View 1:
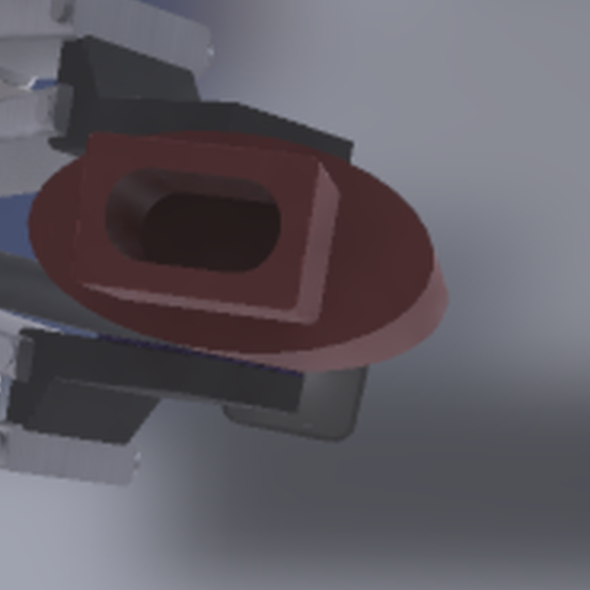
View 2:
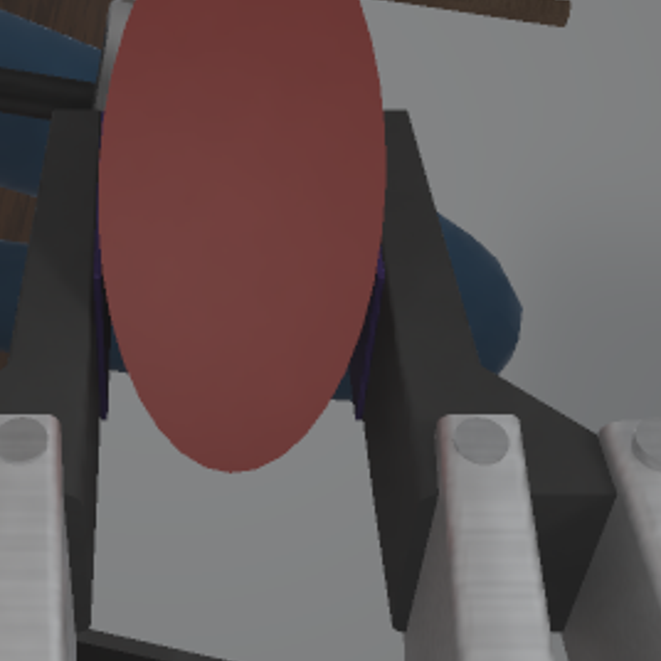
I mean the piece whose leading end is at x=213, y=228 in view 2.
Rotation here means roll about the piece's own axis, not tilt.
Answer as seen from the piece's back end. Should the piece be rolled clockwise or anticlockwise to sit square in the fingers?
anticlockwise
